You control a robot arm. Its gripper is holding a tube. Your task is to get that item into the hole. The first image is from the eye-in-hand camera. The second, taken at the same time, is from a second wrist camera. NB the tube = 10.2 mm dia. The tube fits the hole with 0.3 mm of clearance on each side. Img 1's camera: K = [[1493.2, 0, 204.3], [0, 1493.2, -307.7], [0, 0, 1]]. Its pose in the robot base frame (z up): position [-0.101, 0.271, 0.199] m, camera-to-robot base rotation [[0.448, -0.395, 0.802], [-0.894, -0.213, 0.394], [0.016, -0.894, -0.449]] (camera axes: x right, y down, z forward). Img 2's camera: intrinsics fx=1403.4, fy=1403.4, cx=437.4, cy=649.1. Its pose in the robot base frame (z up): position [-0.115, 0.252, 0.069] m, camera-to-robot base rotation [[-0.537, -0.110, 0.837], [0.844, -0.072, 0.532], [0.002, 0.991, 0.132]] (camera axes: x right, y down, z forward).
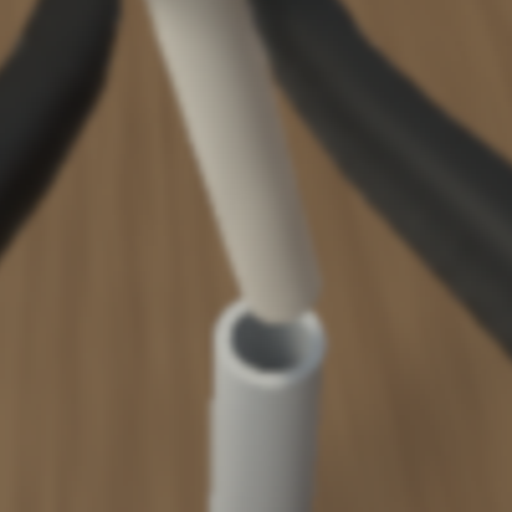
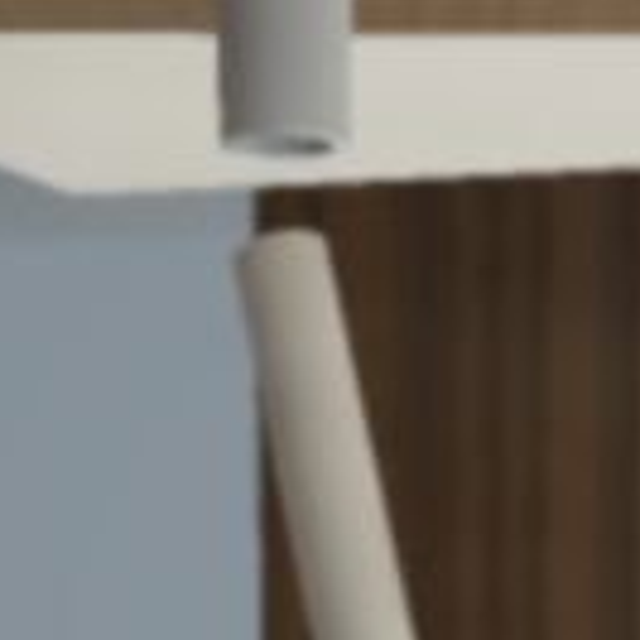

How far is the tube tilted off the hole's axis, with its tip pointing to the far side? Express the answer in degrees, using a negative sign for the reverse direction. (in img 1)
14
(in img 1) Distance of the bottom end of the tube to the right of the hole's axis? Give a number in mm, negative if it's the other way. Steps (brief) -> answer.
Tip at (281, 285), hole at (269, 339)
Gap along the axis ≈ 11.2 mm
Pushed straight in, it lands at (278, 346)
Its miss has a component of 8.8 px right
Scale that way ≈ 7.64 px/mm
Offset = 8.8 / 7.64 = 1.2 mm
Answer: 1.2
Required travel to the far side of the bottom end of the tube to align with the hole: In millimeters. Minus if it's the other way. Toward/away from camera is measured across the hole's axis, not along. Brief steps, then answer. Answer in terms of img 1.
Img 1: tip at (281, 285), hole at (269, 339)
Img 2: tip at (277, 251), hole at (285, 146)
Let g be the gap along the axis, d the offset away from img 1's camera, and s the offset to the right in img 1
s ≈ 1.2 mm
In img 1 it looks 6.4 mm out along the axis: 0.64 g + 0.77 d = 6.4
In img 2 it looks 10.7 mm out along the axis: 0.98 g + 0.21 d - 0.02 s = 10.7
Solving: g = 11.1 mm, d = -1.0 mm
Answer: 1.0
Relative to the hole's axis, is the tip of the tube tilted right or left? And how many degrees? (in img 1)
Right, 10 degrees
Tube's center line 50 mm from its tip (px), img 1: (212, 45)
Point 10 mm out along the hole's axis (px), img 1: (272, 284)
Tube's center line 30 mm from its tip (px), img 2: (336, 518)
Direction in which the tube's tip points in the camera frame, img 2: [-0.22, -0.97, 0.07]
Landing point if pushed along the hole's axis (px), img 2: (275, 144)
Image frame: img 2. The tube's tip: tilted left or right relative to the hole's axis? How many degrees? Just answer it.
Left, 11 degrees
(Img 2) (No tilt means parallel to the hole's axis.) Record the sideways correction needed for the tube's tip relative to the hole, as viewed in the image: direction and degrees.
Right, 11°
